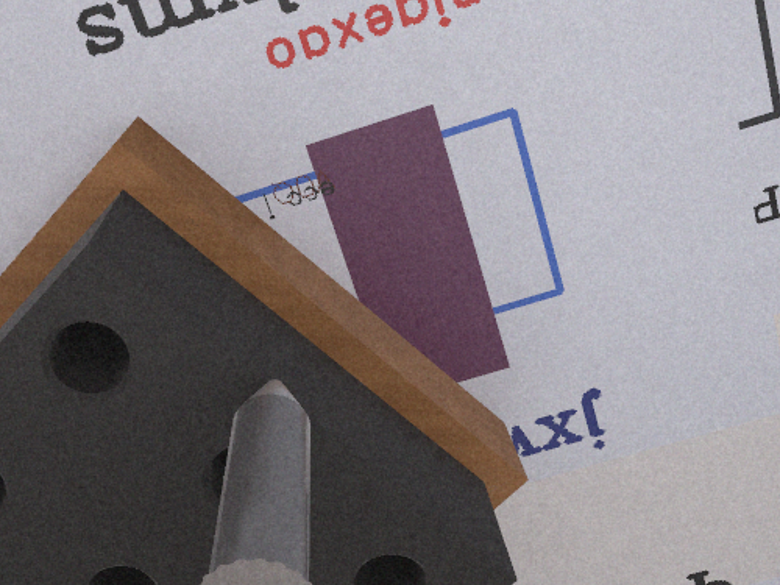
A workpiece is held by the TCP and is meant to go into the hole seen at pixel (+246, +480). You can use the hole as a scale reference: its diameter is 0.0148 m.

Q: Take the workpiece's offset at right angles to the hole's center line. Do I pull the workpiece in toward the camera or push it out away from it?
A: Push it out away from the camera, 21 mm.
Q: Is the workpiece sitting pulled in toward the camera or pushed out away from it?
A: Pulled in toward the camera, 21 mm.
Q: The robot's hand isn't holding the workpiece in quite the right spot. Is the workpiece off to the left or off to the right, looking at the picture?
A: It's off to the right.
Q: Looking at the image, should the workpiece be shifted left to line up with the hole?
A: Yes
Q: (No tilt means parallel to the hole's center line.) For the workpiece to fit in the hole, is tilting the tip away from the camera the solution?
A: Yes
